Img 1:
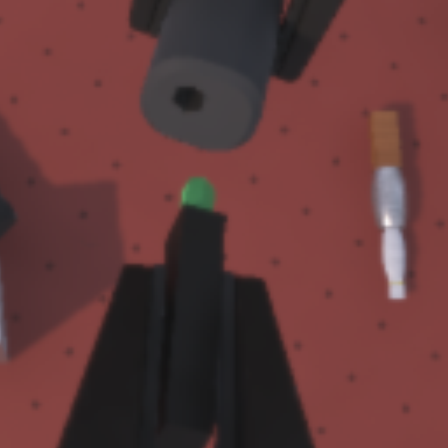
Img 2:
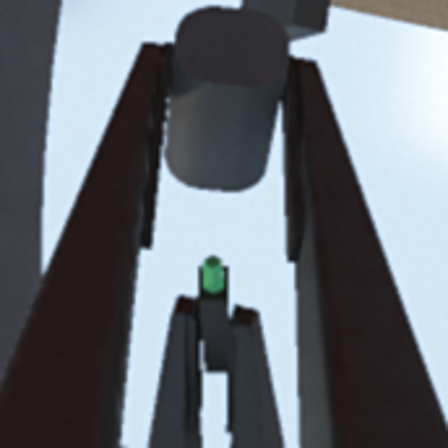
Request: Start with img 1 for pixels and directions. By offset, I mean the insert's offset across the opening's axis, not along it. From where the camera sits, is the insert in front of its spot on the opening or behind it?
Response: in front

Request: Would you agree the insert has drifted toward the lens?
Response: Yes

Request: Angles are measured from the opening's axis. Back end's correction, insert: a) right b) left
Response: b

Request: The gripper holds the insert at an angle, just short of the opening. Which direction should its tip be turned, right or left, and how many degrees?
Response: Right, 6 degrees

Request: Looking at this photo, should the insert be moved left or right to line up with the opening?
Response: It should be moved left.
